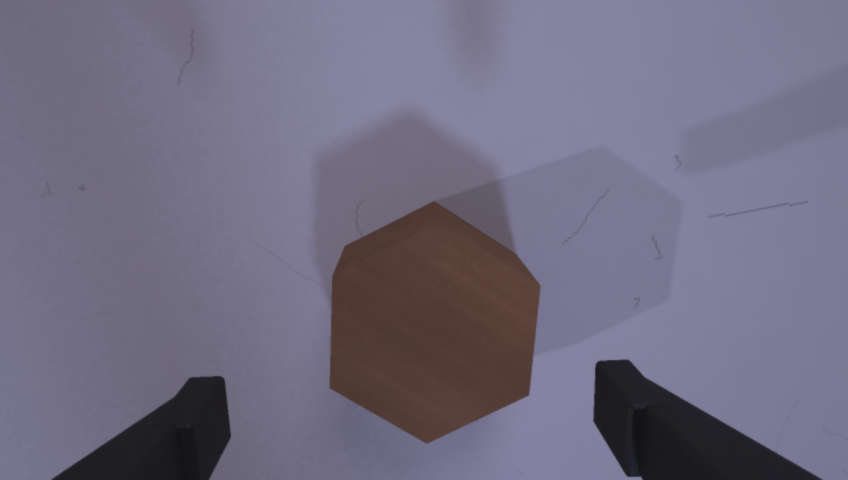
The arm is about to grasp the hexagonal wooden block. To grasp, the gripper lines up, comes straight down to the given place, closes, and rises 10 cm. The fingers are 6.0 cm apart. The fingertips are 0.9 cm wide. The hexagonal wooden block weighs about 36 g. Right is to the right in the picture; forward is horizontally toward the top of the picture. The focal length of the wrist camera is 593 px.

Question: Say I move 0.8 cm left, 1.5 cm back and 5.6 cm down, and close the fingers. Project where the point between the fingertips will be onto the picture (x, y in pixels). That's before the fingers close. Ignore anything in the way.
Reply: (379, 348)

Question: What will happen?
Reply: A finger hits the hexagonal wooden block on the way in.

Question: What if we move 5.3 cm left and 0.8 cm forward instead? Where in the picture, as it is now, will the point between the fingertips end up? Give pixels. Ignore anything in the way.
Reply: (77, 360)

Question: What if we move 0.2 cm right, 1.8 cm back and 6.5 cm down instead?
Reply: (416, 344)
